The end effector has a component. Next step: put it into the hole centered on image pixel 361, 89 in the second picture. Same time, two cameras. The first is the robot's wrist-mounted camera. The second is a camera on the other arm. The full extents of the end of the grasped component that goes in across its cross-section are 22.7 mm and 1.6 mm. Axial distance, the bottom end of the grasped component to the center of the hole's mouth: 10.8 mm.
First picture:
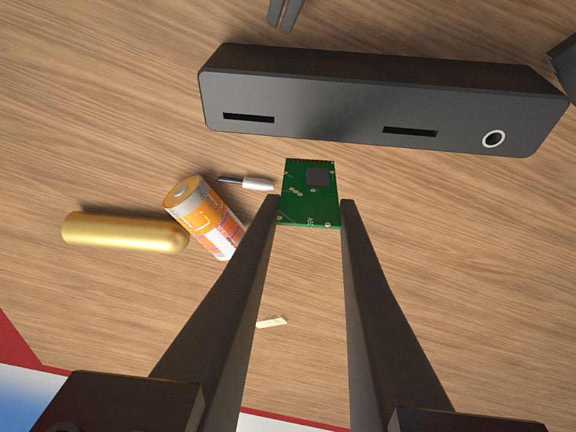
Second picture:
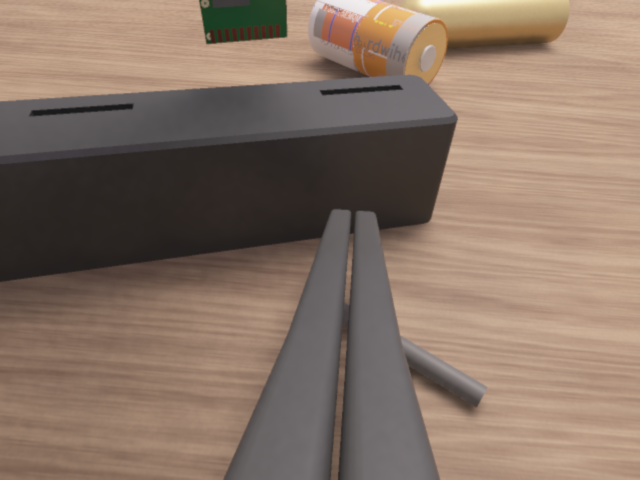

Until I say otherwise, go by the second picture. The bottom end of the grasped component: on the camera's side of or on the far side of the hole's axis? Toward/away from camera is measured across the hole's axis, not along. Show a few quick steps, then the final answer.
The second picture: leading end at (247, 40), hole at (361, 89)
The first picture: leading end at (309, 160), hole at (248, 117)
Let g be the gap along the axis, d the offset away from the second picture's camera, and s the offset to the right in the second picture
s ≈ -32.9 mm
In the second picture it looks 10.6 mm out along the axis: 0.91 g + 0.4 d + 0.05 s = 10.6
In the first picture it looks 5.6 mm out along the axis: 0.5 g + 0.85 d + 0.15 s = 5.6
Solving: g = 10.8 mm, d = 6.0 mm
So: Far side
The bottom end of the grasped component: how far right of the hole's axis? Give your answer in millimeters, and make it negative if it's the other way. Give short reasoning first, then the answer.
Leading end at (247, 40), hole at (361, 89)
Gap along the axis ≈ 10.8 mm
Pushed straight in, it lands at (249, 77)
Its miss has a component of 112.4 px left
Scale that way ≈ 3.42 px/mm
Offset = 112.4 / 3.42 = 32.9 mm
So: -32.9
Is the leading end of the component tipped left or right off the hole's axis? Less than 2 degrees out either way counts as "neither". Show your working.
Leading end at (247, 40)
10 mm back along its center line: (243, 2)
If it were straight, that would be at (244, 1)
The difference has a component of 0.4 px left
At about 3.81 px/mm, that's 0.4 / 3.81 = 0.1 mm
Its rear end leans asin(0.1 / 10) = 1° that way, so its leading end points right
So: neither
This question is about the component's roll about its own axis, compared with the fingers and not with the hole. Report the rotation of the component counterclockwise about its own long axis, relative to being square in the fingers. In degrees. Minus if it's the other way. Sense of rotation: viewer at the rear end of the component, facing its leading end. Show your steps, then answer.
Across its leading end, its midline runs from (206, 43) to (287, 36)
Square in the fingers, that would run from (206, 44) to (286, 36)
So it's rolled about 2° clockwise
So: -2
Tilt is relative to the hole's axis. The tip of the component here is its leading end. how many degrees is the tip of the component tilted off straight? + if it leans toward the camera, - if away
-7°
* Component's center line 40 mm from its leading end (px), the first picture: (309, 212)
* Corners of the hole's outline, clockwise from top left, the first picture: (222, 112), (274, 116), (274, 123), (223, 119)
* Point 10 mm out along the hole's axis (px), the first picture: (244, 128)
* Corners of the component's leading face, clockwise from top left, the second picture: (205, 42), (286, 35), (287, 37), (206, 44)
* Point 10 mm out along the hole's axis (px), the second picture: (365, 54)
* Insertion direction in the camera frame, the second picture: [-0.04, 0.74, 0.68]
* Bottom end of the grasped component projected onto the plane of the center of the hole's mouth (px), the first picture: (310, 148)
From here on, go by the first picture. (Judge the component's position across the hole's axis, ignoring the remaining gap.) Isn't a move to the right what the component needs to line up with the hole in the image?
No
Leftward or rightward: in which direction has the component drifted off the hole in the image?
Rightward
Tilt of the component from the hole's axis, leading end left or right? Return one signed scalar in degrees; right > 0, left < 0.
-1
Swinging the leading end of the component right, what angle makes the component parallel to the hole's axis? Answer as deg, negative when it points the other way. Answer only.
1
